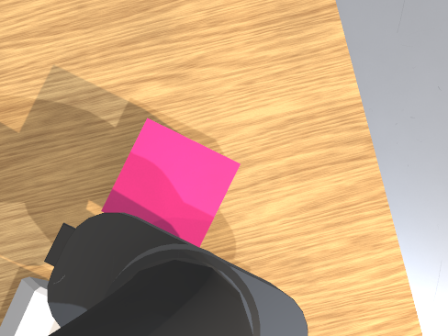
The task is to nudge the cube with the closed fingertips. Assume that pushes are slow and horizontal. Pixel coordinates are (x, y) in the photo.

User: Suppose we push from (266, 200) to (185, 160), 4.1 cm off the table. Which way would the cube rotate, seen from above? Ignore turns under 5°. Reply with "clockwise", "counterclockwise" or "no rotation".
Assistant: counterclockwise
